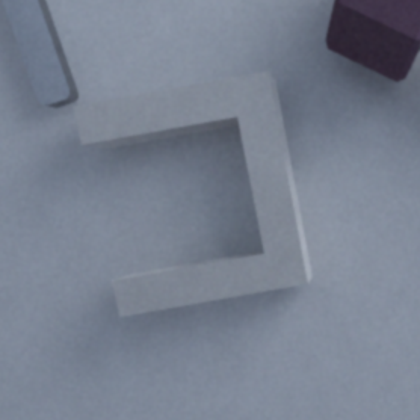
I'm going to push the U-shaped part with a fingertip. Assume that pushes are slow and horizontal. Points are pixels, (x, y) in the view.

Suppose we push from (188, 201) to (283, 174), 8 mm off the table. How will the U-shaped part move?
It slides along with almost no turn.
